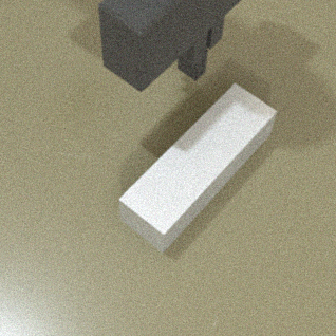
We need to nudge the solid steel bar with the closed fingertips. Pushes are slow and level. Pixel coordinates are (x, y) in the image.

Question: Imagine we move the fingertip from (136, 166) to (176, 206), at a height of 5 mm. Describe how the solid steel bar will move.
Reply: It slides, and turns counterclockwise by about 30° (seen from above).
